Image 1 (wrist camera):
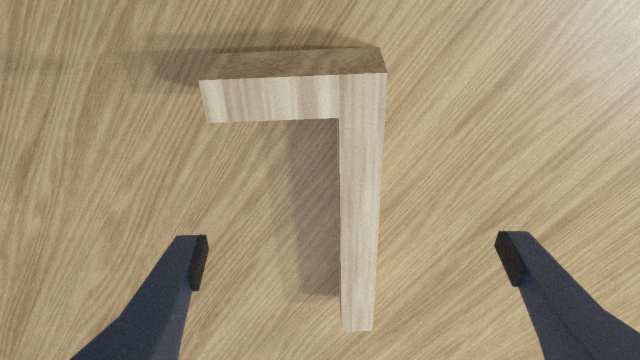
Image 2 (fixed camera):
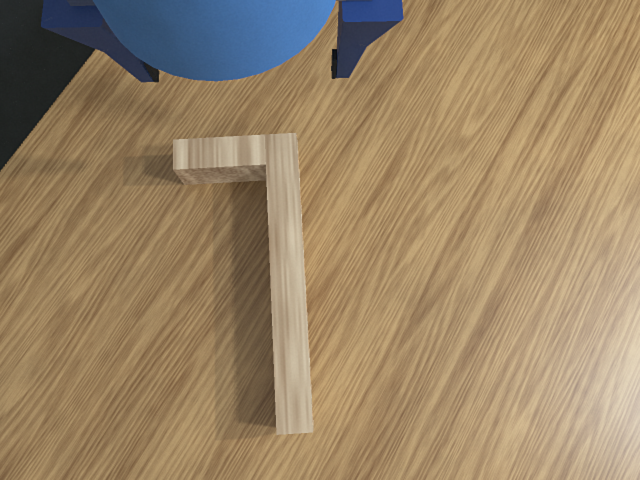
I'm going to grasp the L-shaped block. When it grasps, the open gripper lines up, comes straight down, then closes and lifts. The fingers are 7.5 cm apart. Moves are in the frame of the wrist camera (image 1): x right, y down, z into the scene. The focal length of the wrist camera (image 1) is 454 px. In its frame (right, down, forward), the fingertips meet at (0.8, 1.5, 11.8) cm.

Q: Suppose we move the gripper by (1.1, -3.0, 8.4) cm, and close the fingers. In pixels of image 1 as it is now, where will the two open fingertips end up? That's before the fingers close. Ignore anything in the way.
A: (278, 147) and (446, 145)

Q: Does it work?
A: Yes

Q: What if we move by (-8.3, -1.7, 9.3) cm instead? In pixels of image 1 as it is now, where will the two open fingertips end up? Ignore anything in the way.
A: (79, 176) and (241, 175)

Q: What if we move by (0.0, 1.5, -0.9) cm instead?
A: (198, 307) and (509, 302)
